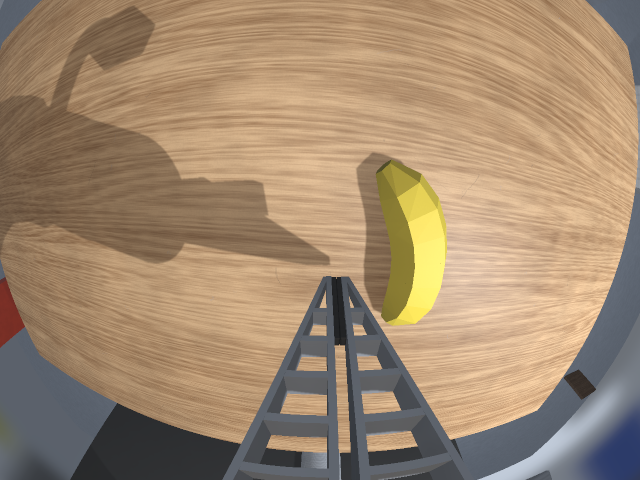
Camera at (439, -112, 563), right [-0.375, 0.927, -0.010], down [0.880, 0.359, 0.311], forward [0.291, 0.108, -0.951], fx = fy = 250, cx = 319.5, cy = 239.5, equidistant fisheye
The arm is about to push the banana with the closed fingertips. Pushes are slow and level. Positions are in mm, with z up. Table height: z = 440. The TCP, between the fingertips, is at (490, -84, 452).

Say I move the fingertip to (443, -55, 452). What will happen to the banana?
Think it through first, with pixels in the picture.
The push goes from (335, 280) to (428, 217).
In the picture, it goes mostly right.
The center of mass is at (413, 254).
The push's line passes above the center of mass.
Pushing right, above the center of mass, turns it clockwise.
Answer: It slides, and turns clockwise by about 40° (seen from above).
